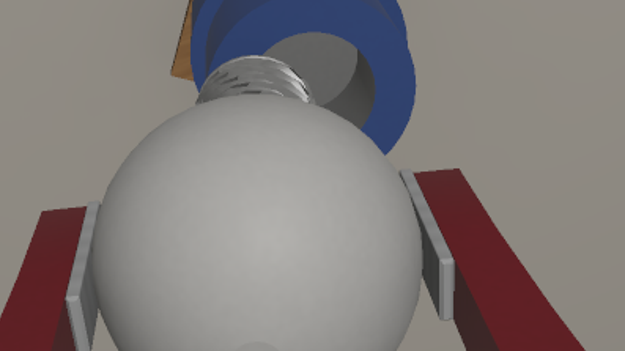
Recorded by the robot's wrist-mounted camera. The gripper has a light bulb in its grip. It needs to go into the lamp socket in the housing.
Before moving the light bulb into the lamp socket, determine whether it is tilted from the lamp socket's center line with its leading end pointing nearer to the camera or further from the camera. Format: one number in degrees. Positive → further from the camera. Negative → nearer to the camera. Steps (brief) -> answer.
If it were straight, the light bulb would be seen about 22° from end-on
It's seen about 25° from end-on
Its back end leans 25 - 22 = 3° further from the camera, so its leading end points nearer to the camera
So: -3
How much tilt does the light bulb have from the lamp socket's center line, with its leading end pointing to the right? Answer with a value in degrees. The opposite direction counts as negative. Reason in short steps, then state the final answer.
Leading end at (254, 108)
30 mm back along its center line: (256, 251)
If it were straight, that would be at (272, 236)
The difference has a component of 19.9 px to the left
At about 11.5 px/mm, that's 19.9 / 11.5 = 1.7 mm
Its back end leans asin(1.7 / 30) = 3° that way, so its leading end points to the right
So: 3
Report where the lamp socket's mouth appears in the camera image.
(310, 94)
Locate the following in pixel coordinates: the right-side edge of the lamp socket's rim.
(374, 80)
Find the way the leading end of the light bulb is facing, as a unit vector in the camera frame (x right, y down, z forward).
[0.03, -0.47, 0.88]
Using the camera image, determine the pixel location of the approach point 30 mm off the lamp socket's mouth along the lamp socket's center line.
(346, 213)
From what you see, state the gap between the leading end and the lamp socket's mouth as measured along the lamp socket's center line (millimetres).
3.8
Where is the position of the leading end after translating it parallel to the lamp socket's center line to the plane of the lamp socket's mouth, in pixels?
(253, 96)
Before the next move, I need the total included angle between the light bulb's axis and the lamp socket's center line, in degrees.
4
